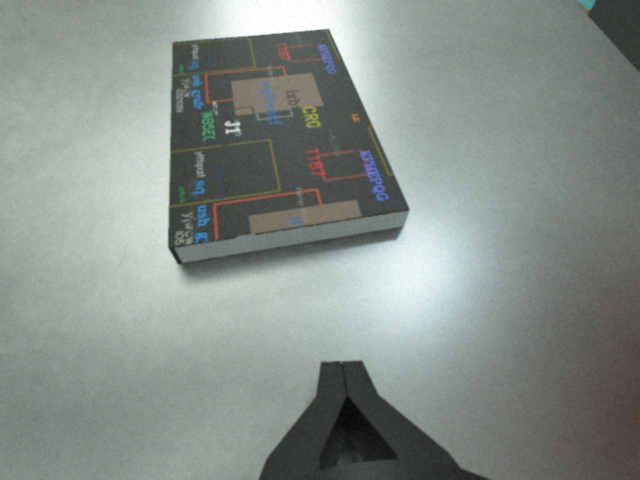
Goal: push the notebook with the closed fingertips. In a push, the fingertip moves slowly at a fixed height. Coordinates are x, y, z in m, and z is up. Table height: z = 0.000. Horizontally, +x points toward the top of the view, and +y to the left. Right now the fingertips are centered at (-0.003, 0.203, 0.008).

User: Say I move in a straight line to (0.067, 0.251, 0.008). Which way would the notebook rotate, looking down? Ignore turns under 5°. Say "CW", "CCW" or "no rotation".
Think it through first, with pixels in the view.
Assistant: The push goes from (341, 378) to (224, 207).
In the view, it goes mostly up.
The center of mass is at (270, 120).
The push's line passes left of the center of mass.
Pushing up, left of the center of mass, turns it clockwise.
Answer: CW
